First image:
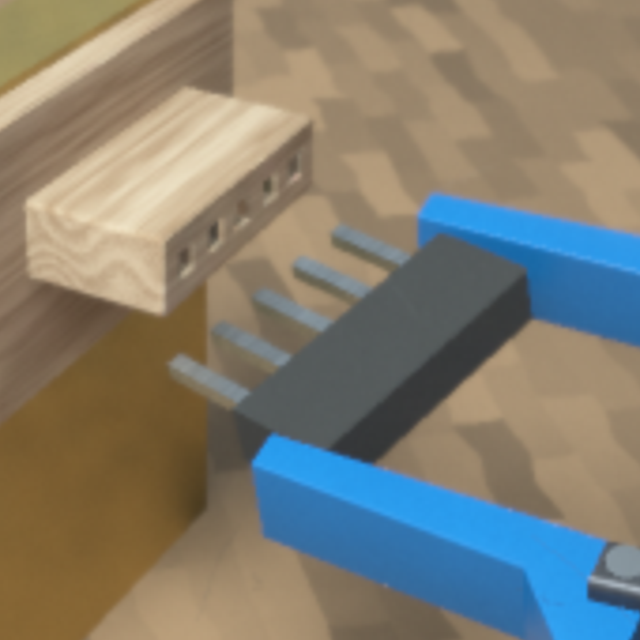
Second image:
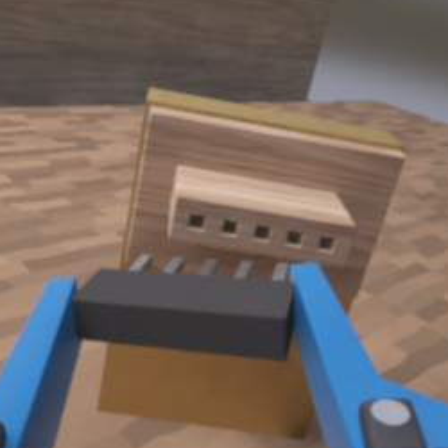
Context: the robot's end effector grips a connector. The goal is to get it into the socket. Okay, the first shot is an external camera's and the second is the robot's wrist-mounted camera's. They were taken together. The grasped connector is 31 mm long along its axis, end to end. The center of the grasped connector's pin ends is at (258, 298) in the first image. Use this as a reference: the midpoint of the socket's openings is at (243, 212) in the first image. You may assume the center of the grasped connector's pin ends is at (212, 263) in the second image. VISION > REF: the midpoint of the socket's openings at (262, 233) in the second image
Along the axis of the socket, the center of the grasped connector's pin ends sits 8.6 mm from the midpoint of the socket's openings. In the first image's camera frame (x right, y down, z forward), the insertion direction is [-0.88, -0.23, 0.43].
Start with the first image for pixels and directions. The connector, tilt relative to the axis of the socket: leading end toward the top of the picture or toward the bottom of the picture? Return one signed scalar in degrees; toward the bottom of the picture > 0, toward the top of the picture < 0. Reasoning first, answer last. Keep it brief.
Leading end at (258, 298)
30 mm back along its center line: (428, 383)
If it were straight, that would be at (463, 356)
The difference has a component of 33.4 px toward the bottom of the picture
At about 7.83 px/mm, that's 33.4 / 7.83 = 4.3 mm
Its tail end leans asin(4.3 / 30) = 8° that way, so its leading end points toward the top of the picture
Final answer: -8

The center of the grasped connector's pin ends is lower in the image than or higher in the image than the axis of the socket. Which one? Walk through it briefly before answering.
Leading end at (258, 298), socket at (243, 212)
Gap along the axis ≈ 8.6 mm
Pushed straight in, it lands at (203, 282)
Its miss has a component of 78.4 px toward the bottom of the picture
Scale that way ≈ 7.19 px/mm
Offset = 78.4 / 7.19 = 10.9 mm
Final answer: Lower

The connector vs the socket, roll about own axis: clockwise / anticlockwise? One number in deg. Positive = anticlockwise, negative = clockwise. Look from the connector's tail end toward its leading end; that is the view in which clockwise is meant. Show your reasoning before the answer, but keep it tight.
Across its leading end, its midline runs from (169, 371) to (342, 230)
Matched to the socket, that would run from (166, 344) to (344, 255)
So it's rolled about 14° anticlockwise
Final answer: 14

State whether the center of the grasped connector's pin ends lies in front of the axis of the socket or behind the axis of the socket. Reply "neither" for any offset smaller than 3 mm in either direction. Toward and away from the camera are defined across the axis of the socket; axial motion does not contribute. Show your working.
The first image: leading end at (258, 298), socket at (243, 212)
The second image: leading end at (212, 263), socket at (262, 233)
Let g be the gap along the axis, d the offset away from the first image's camera, and s the offset downward in the first image
s ≈ 10.9 mm
In the first image it looks 5.0 mm out along the axis: 0.91 g + 0.42 d - 0.01 s = 5.0
In the second image it looks 3.7 mm out along the axis: 0.44 g + 0.77 d + 0.46 s = 3.7
Solving: g = 8.7 mm, d = -6.7 mm
Final answer: In front

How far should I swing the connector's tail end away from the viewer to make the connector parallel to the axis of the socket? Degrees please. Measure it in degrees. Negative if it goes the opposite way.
14
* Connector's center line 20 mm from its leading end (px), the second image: (189, 303)
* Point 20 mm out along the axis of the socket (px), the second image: (273, 274)
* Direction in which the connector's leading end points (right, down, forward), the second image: [0.28, -0.33, 0.90]
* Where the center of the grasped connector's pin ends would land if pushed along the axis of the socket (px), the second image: (211, 247)

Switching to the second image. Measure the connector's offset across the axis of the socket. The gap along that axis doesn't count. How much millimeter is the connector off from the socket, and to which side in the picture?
12.6 mm to the left

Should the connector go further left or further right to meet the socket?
right
